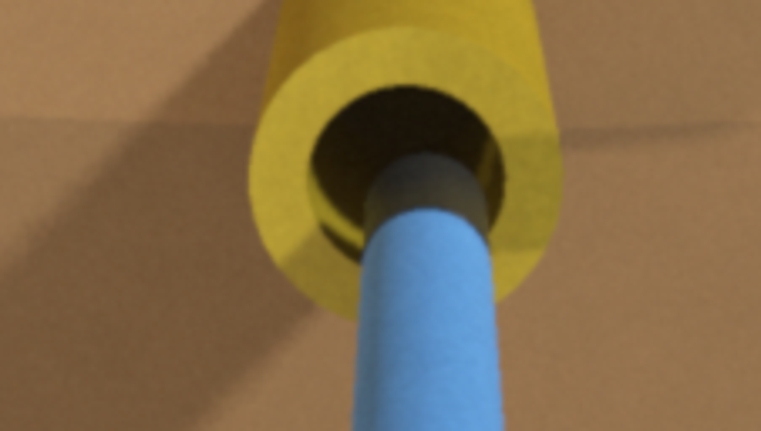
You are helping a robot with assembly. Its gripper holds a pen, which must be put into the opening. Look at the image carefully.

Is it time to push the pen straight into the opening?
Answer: Yes. It's lined up and straight, so guide it straight in.
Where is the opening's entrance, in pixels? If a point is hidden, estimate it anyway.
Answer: [406, 181]
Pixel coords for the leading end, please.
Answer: [425, 207]
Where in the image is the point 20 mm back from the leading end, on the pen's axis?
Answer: [426, 313]
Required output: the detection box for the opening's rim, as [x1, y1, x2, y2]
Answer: [306, 84, 506, 276]
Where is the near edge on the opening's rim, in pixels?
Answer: [405, 84]
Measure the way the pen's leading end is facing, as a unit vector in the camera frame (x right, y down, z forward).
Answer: [0.01, -0.34, 0.94]
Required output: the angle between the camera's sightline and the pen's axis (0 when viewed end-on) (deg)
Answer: 16.3°
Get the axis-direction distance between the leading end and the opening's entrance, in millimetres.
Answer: 1.1 mm
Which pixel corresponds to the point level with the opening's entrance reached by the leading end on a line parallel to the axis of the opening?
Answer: [425, 202]
